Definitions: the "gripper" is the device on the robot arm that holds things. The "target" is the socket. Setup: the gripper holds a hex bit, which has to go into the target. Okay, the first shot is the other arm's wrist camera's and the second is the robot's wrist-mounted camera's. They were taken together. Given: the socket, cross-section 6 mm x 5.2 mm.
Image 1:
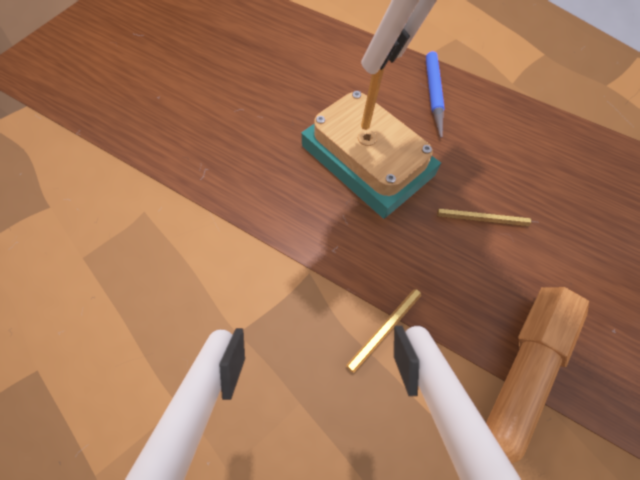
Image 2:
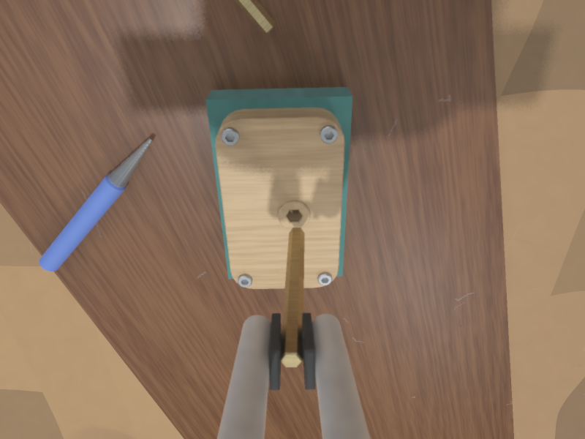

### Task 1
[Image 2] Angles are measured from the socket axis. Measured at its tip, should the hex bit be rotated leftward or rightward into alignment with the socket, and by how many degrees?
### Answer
Leftward, 2.6°
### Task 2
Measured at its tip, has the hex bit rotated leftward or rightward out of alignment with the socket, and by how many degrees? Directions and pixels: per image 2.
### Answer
Rightward, 2.6°
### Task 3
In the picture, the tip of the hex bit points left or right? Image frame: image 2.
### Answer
right
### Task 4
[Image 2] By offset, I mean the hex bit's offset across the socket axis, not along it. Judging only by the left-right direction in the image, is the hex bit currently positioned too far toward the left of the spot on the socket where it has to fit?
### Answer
No
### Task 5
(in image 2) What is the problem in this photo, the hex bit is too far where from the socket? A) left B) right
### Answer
B
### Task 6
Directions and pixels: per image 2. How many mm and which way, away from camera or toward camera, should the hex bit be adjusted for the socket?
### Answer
3 mm toward the camera.
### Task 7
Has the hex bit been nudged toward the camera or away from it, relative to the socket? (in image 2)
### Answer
Away from it
